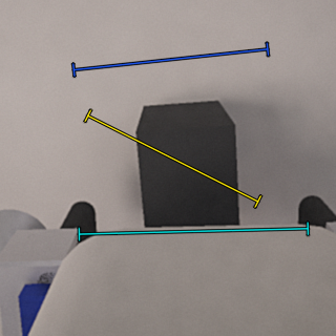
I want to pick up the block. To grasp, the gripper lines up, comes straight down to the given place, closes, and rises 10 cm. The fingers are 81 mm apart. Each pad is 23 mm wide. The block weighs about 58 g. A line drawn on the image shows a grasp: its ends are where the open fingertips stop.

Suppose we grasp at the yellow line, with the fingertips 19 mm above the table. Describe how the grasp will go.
It's held firmly, and lifts cleanly.
